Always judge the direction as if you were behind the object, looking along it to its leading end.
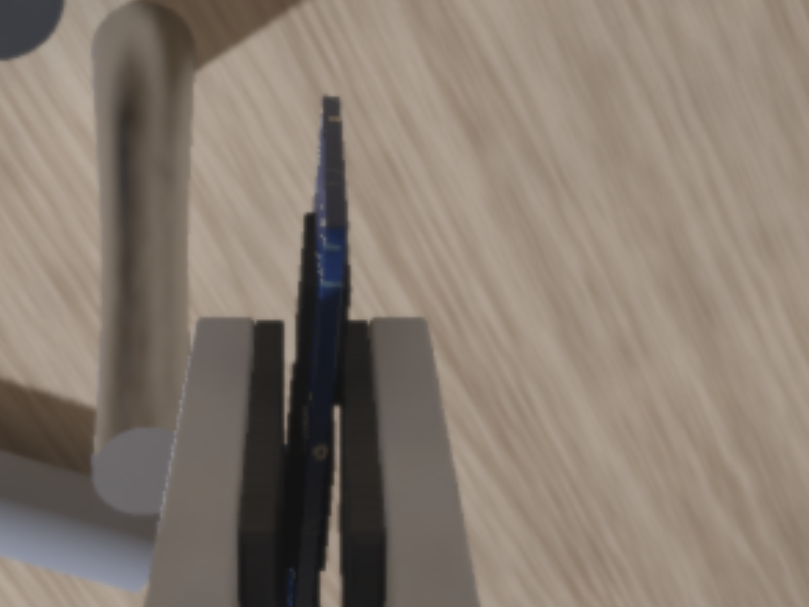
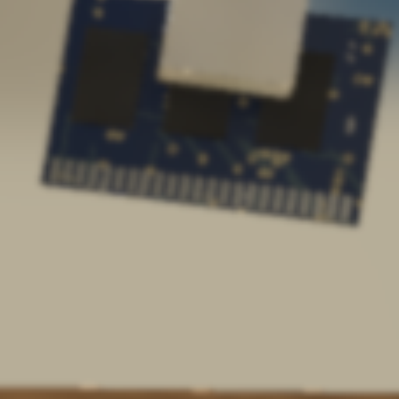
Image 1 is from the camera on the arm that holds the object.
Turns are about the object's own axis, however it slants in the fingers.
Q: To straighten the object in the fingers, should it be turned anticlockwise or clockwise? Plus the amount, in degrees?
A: anticlockwise, 5°
